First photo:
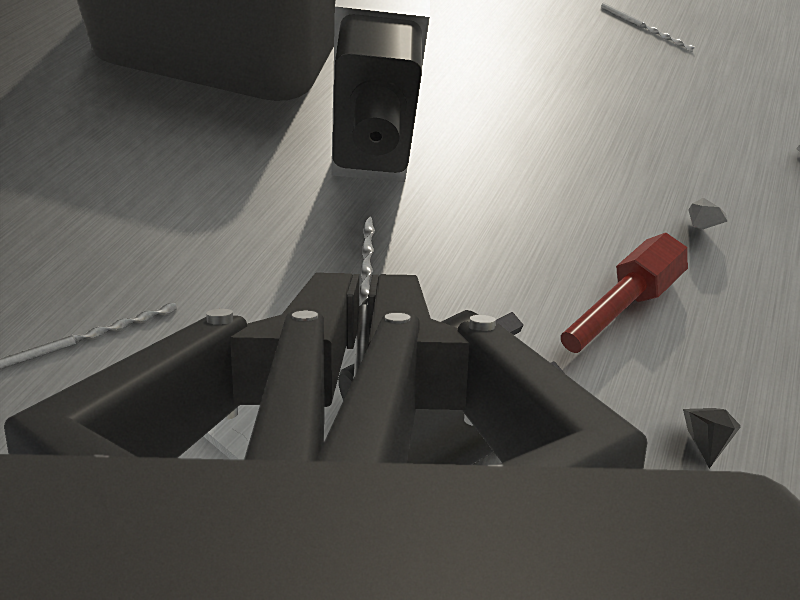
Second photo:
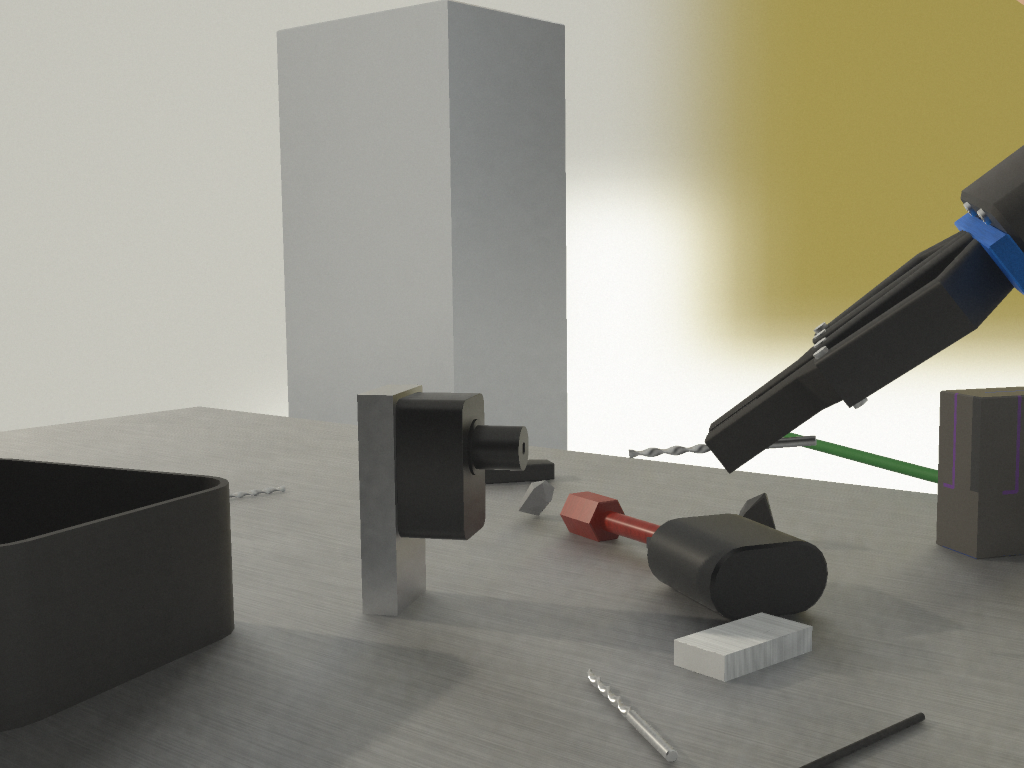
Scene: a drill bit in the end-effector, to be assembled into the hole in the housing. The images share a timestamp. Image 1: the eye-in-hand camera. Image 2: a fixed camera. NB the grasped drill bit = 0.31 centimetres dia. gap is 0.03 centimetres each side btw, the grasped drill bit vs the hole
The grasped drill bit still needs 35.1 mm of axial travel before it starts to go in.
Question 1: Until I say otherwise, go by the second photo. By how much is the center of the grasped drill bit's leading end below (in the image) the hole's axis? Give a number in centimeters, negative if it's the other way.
0.1
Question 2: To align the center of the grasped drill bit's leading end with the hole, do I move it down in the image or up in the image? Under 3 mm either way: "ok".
ok
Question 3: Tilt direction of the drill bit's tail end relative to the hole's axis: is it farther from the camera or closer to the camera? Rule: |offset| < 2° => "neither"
neither
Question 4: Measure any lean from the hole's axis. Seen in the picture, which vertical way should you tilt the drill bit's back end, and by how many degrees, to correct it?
Down, 6°
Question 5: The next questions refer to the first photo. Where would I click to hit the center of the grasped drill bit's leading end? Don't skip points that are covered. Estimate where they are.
(369, 220)
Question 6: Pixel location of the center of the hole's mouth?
(375, 137)
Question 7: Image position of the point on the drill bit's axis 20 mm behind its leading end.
(366, 271)
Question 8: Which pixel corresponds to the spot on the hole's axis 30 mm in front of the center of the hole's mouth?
(371, 205)
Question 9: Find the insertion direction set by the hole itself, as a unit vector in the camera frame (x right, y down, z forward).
[0.02, -0.81, 0.59]
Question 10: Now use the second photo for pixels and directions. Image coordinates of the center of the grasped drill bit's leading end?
(629, 453)
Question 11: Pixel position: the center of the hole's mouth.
(523, 448)
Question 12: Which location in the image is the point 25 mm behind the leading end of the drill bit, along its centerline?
(706, 448)
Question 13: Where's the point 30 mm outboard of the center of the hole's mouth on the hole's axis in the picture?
(613, 450)
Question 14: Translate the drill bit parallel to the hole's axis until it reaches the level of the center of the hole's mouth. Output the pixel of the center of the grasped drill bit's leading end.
(523, 450)
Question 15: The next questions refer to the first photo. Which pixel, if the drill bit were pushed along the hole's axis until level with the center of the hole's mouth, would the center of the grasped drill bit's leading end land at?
(375, 139)
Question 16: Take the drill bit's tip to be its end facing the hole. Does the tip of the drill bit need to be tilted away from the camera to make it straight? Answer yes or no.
no
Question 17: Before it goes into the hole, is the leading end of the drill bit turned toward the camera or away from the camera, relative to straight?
away
